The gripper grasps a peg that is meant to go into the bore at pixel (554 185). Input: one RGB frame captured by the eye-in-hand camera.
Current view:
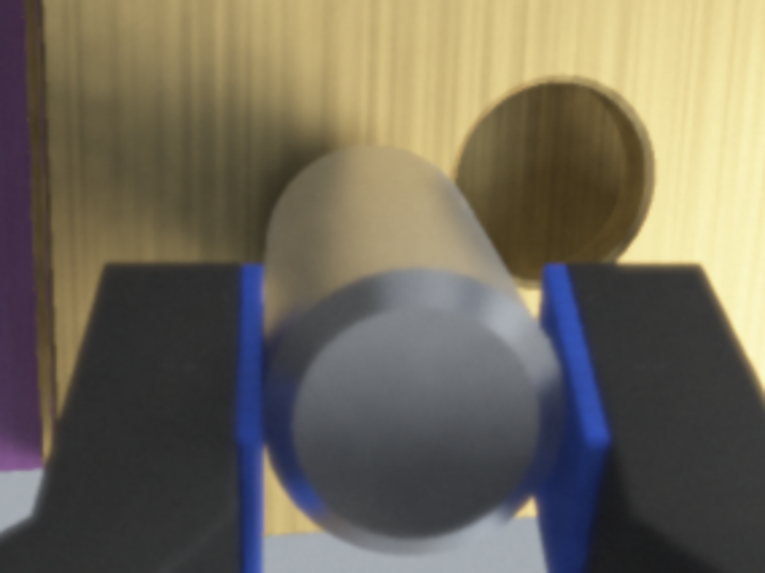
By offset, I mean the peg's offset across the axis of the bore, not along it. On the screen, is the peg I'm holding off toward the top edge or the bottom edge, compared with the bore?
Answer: bottom

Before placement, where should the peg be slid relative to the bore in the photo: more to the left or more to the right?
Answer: It should be slid more to the right.

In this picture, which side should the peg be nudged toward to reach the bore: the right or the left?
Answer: It should be nudged toward the right.

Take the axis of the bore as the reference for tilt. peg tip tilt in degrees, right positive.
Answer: 11.9

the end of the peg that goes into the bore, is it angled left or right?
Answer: right

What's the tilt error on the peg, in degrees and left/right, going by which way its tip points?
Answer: 11.9° right
